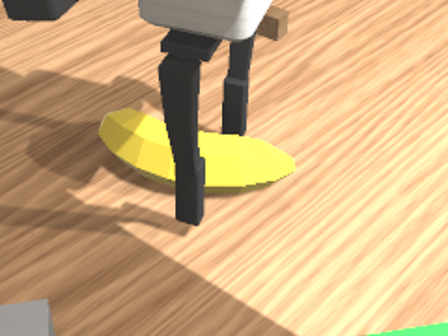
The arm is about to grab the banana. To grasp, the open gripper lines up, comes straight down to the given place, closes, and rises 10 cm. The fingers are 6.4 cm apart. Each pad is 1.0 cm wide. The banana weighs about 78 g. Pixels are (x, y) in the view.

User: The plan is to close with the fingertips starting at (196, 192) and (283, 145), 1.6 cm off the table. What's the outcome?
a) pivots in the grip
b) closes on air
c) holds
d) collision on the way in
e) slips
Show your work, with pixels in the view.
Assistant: Way in: clear.
The fingers overlap it by 1.4 cm from their tips.
They meet a corner or a slope.
That's too steep for friction to hold.
Answer: e
